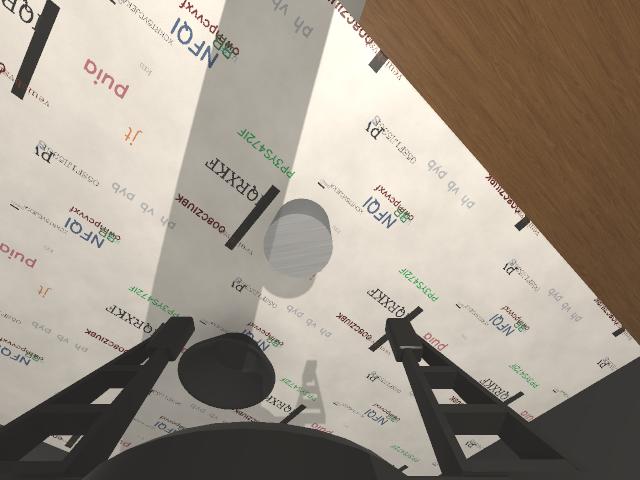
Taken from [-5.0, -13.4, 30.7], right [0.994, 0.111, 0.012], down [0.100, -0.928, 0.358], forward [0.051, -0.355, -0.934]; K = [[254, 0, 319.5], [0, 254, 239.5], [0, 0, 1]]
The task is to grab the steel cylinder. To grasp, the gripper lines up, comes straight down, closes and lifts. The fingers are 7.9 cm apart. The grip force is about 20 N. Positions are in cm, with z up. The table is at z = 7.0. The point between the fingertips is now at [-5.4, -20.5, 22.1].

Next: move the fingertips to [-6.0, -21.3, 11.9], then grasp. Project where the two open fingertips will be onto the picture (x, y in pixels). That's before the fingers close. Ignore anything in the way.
[244, 246] and [343, 247]

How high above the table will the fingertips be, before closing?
4.9 cm

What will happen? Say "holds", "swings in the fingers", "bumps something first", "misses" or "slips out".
holds

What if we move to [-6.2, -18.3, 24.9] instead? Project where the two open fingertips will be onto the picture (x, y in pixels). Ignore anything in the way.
[114, 323] and [398, 325]

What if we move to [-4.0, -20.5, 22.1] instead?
[228, 326] and [417, 327]

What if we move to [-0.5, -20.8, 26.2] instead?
[308, 445] and [589, 445]

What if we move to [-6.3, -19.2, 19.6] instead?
[196, 267] and [359, 269]
